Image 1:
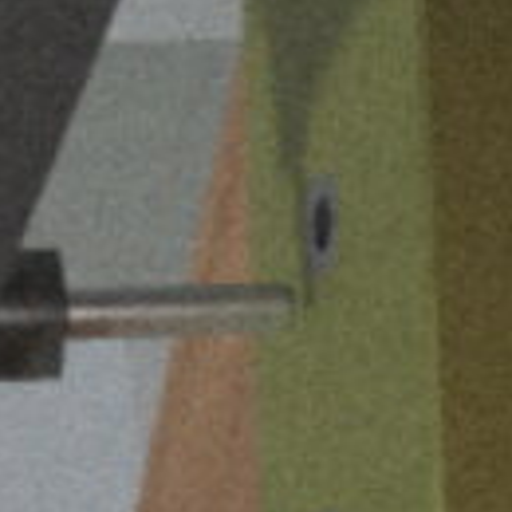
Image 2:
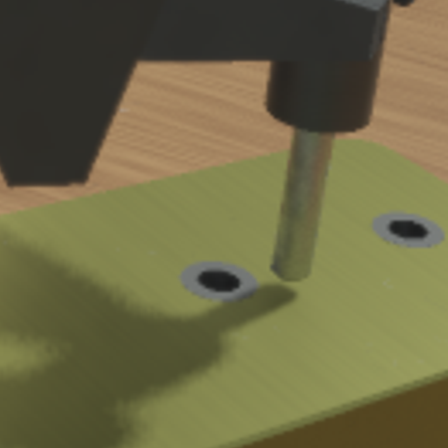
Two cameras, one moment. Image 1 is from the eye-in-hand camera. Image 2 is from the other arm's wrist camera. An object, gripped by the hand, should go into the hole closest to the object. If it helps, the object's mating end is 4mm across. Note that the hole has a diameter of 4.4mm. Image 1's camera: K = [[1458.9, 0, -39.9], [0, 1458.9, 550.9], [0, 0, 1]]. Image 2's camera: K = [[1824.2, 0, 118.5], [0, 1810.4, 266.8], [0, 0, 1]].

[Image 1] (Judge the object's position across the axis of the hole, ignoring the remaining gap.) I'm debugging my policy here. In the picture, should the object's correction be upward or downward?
Upward
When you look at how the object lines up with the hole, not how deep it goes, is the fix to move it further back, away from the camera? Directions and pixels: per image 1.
No
